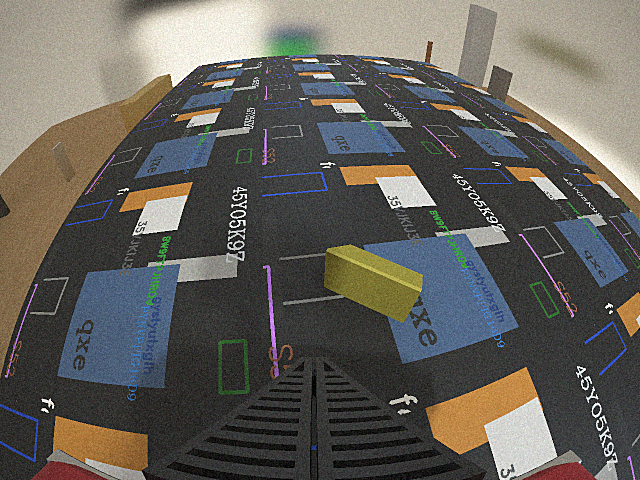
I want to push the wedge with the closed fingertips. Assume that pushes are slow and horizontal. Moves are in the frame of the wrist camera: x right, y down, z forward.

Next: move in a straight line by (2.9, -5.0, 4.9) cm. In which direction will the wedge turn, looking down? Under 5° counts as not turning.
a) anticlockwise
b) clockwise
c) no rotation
b

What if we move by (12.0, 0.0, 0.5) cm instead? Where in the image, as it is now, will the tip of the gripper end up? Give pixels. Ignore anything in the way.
(530, 339)
